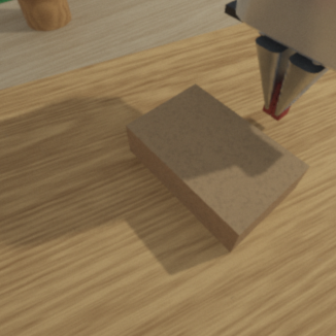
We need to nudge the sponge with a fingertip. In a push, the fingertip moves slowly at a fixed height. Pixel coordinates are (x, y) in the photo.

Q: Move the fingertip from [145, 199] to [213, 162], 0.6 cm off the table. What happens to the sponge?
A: It slides along with almost no turn.
